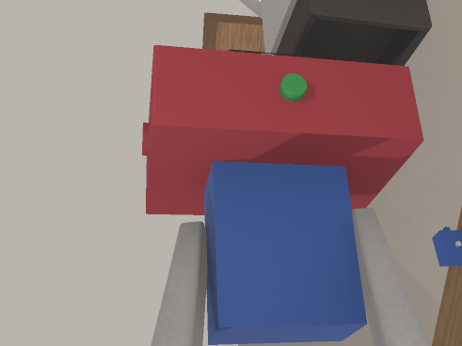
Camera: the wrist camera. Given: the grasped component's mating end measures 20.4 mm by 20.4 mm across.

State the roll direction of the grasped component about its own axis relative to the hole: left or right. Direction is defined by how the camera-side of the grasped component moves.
Left

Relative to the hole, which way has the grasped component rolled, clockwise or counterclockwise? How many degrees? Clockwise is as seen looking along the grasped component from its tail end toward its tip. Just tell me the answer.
2 degrees counterclockwise

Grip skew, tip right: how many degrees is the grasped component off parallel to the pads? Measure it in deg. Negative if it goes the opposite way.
0

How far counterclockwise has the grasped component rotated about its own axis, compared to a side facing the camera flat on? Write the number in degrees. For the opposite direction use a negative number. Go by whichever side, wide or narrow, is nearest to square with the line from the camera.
-14

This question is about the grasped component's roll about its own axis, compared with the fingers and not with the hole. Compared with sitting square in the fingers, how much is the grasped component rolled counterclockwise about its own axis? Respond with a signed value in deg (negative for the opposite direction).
-15

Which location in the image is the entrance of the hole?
[349, 61]

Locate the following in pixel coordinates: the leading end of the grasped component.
[265, 80]

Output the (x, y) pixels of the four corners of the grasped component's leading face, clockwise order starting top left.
[228, 49], [318, 56], [296, 106], [216, 101]

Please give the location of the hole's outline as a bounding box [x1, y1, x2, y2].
[286, 20, 419, 94]

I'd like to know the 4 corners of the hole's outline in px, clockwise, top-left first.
[316, 20], [419, 33], [376, 94], [286, 86]

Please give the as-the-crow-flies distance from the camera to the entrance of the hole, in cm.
14.1 cm

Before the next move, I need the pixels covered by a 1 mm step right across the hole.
4.5

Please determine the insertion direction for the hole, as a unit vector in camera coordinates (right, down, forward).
[-0.08, -0.91, 0.42]

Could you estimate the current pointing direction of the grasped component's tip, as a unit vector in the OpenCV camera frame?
[-0.08, -0.91, 0.42]

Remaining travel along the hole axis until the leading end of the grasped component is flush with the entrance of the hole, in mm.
3.2 mm

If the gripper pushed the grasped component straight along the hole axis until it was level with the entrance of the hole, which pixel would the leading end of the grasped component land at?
[264, 68]

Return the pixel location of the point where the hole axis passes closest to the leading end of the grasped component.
[351, 72]
